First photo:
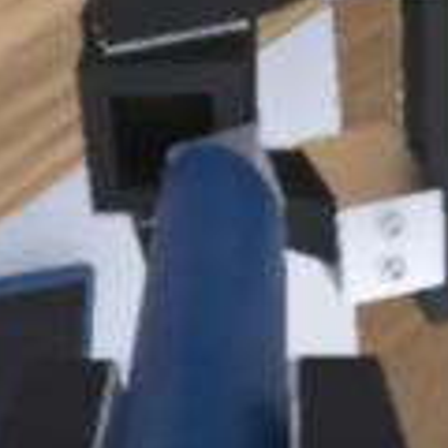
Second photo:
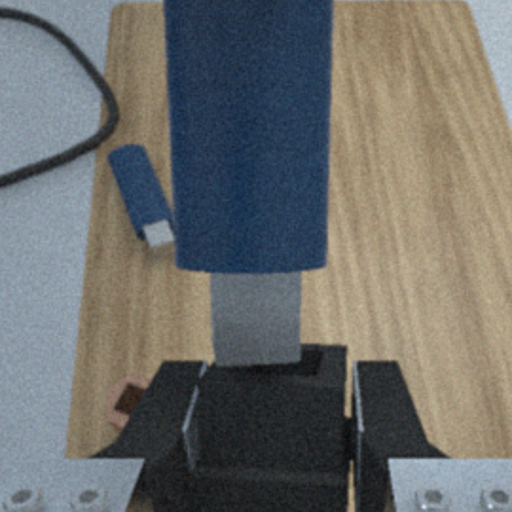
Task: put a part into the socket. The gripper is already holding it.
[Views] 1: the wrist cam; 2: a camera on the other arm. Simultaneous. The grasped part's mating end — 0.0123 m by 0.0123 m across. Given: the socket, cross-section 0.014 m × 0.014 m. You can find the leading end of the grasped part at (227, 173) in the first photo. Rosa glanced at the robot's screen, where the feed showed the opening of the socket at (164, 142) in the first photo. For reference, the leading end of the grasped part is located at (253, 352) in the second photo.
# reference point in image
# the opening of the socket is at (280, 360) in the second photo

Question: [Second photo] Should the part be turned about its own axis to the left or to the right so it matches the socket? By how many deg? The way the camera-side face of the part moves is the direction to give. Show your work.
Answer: Across its tip, its midline runs from (215, 353) to (290, 350)
Matched to the socket, that would run from (216, 350) to (291, 353)
So it's rolled about 17° to the right
Final answer: left, 17 degrees
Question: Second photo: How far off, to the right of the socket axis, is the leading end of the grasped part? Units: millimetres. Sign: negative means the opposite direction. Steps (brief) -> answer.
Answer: Tip at (253, 352), socket at (280, 360)
Gap along the axis ≈ 4.2 mm
Pushed straight in, it lands at (253, 377)
Its miss has a component of 26.3 px to the left
Scale that way ≈ 6.14 px/mm
Offset = 26.3 / 6.14 = 4.3 mm
Final answer: -4.3
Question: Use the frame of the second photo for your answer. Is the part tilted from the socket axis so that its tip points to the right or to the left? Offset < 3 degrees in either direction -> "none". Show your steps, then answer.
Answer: Tip at (253, 352)
30 mm back along its center line: (251, 148)
If it were straight, that would be at (251, 148)
The difference has a component of 0.0 px to the left
At about 7.17 px/mm, that's 0.0 / 7.17 = 0.0 mm
Its back end leans asin(0.0 / 30) = 0° that way
Final answer: none
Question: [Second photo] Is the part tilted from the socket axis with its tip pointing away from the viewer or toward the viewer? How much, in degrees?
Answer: 0 degrees
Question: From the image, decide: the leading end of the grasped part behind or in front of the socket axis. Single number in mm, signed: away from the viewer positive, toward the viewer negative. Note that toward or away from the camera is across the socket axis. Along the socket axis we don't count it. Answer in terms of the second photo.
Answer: -8.1
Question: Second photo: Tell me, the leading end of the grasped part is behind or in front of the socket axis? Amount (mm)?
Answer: in front, 8.1 mm
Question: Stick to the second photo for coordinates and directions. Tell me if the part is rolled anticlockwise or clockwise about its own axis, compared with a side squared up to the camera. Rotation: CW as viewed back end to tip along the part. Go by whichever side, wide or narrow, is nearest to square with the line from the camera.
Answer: anticlockwise
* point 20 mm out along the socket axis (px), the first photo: (151, 211)
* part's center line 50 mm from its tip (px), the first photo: (210, 400)
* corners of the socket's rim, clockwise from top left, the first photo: (108, 95), (212, 93), (217, 186), (118, 188)
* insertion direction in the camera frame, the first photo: [0.01, -0.56, 0.83]
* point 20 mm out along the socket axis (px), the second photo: (280, 243)
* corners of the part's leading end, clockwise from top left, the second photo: (213, 343), (284, 340), (297, 362), (217, 366)
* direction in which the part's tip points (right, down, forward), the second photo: [-0.02, 0.96, 0.27]
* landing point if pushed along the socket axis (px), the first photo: (228, 160)
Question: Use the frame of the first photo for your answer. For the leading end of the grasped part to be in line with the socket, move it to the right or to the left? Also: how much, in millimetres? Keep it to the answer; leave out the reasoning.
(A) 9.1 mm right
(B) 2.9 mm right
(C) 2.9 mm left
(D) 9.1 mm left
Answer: D
